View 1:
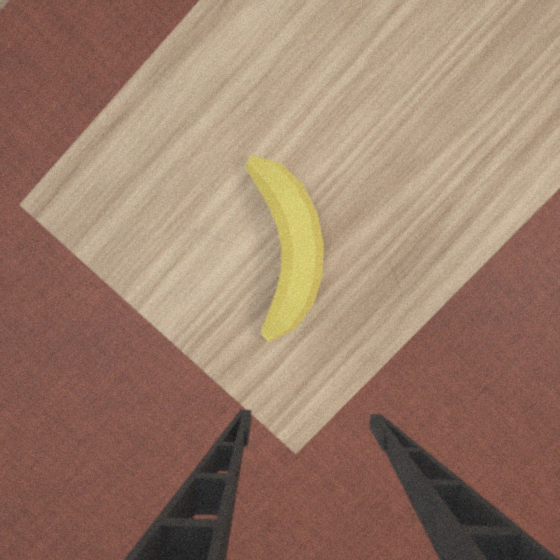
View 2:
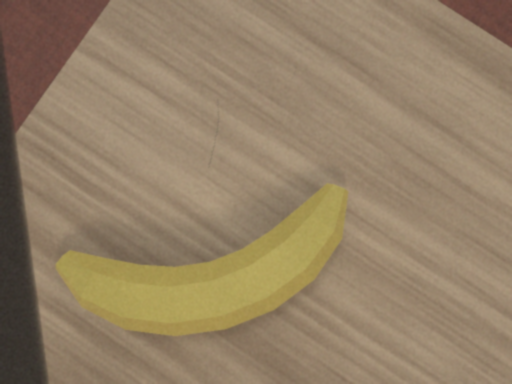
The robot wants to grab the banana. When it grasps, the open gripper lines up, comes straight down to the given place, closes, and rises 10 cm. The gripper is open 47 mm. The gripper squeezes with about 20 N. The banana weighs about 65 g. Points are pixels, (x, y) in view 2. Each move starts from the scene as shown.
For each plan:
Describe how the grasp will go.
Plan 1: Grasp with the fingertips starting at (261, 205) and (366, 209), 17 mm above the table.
It slips out as the fingers close.
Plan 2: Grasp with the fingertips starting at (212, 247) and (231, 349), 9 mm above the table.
It's held firmly, and lifts cleanly.
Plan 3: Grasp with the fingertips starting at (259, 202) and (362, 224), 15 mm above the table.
It slips out of the fingers as they lift.
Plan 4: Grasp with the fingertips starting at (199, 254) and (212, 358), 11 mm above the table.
It's held firmly, and lifts cleanly.
